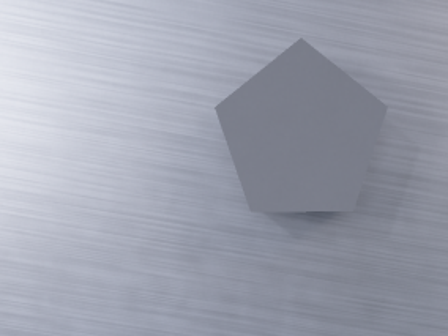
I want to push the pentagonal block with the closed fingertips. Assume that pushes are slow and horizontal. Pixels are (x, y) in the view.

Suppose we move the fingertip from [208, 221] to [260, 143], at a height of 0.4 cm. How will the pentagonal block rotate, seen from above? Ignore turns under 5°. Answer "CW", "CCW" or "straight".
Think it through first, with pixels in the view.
In the view, it goes mostly up.
The center of mass is at [301, 139].
The push's line passes left of the center of mass.
Pushing up, left of the center of mass, turns it clockwise.
Answer: CW
